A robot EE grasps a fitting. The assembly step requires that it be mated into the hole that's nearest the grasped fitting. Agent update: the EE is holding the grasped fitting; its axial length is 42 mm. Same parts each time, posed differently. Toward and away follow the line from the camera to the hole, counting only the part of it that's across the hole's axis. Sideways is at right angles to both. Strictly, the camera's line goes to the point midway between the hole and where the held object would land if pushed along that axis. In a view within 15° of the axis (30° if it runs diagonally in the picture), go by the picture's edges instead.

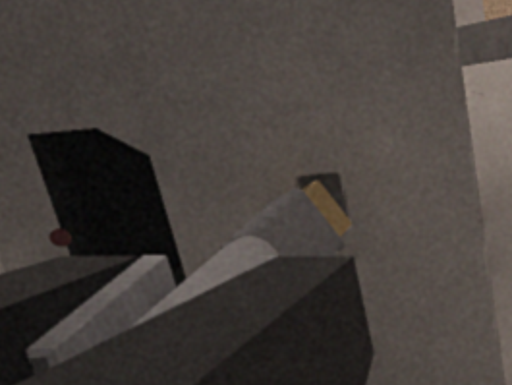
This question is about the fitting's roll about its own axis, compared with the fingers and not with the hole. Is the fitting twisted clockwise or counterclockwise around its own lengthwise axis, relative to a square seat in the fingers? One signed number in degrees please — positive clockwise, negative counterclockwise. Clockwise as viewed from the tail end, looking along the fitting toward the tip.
-28.0
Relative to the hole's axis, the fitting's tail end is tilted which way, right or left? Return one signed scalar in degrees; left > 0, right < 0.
21.8
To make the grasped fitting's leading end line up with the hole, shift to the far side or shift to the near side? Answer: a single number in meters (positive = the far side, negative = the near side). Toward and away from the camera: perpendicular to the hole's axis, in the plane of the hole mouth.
0.0001
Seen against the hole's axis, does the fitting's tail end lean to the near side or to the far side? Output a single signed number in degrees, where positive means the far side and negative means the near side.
2.6
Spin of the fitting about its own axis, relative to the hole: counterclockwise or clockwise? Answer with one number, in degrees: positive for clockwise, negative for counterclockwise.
-28.0
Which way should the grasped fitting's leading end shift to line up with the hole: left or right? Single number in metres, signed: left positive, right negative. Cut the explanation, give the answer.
-0.0001

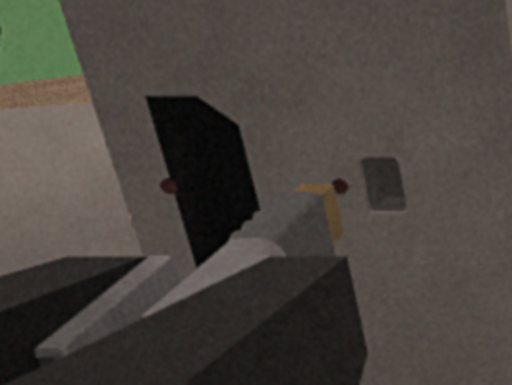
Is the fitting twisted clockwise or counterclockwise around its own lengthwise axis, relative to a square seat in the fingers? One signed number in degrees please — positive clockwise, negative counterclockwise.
0.0
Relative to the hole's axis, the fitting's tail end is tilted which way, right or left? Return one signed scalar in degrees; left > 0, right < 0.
0.0
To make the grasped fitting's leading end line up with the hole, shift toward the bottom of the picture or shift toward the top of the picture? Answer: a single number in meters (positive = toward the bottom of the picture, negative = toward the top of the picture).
0.0014
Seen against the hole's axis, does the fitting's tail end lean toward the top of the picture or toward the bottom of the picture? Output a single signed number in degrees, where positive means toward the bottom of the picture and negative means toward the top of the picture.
0.0
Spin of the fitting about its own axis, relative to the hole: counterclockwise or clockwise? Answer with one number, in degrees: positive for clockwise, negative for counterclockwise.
0.0
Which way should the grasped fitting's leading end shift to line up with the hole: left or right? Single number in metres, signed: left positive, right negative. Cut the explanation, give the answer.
-0.0033

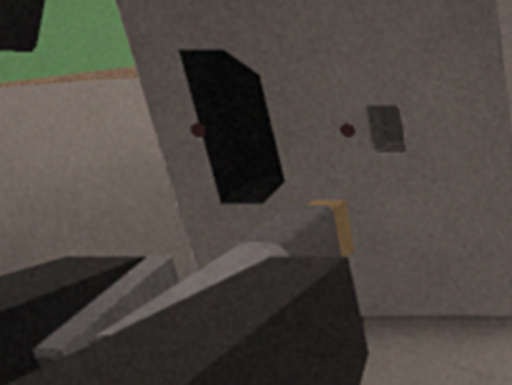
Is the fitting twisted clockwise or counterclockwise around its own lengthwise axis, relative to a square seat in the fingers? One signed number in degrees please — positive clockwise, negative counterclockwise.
0.1
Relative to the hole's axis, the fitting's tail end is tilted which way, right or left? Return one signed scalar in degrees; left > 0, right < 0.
1.5
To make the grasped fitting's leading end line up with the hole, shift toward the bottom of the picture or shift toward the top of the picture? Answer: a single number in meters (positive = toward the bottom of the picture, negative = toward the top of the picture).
-0.0014
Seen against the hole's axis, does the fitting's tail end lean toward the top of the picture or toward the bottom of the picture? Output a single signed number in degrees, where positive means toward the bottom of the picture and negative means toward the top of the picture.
-4.5
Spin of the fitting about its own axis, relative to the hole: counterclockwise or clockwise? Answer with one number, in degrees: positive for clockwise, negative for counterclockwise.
0.0
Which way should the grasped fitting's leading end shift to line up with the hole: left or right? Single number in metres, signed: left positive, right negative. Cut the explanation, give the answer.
0.0035

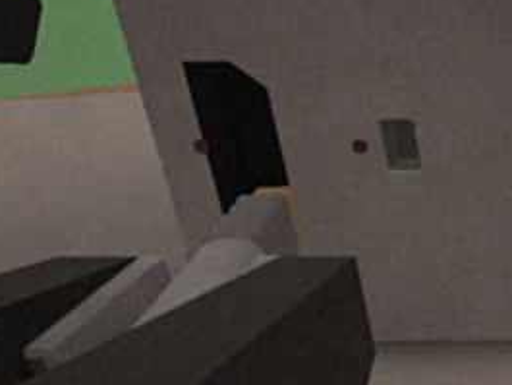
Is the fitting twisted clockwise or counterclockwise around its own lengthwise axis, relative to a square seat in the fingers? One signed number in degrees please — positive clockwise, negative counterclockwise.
0.0
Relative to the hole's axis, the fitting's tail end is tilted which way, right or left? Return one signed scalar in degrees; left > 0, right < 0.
-8.2
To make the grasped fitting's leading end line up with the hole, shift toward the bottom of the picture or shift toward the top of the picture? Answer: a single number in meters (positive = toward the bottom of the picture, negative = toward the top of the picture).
-0.0005
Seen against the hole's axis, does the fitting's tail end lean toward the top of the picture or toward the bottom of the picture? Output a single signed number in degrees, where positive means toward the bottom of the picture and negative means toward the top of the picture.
0.1
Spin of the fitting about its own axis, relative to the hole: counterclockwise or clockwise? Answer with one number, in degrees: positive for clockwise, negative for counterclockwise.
0.0
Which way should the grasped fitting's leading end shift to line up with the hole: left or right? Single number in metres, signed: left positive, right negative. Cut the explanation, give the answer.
-0.0070

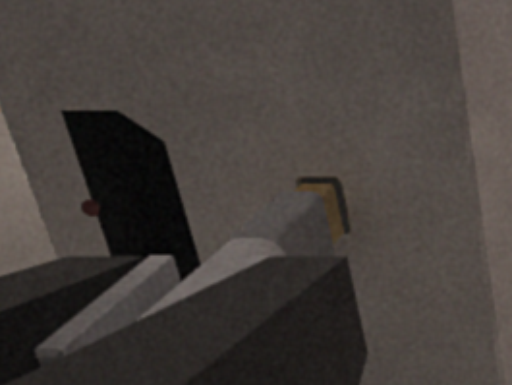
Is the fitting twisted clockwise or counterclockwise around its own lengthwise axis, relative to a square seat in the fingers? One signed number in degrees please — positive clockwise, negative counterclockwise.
0.0
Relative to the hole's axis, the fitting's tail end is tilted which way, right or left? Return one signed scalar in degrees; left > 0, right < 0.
0.0
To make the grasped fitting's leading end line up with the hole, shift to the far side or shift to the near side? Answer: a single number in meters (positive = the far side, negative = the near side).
0.0000
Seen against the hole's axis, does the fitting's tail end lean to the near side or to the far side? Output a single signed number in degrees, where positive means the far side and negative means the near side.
0.0
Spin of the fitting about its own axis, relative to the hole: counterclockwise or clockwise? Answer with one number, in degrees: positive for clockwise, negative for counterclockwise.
0.0
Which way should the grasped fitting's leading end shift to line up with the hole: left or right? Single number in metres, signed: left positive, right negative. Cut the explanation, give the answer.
0.0000
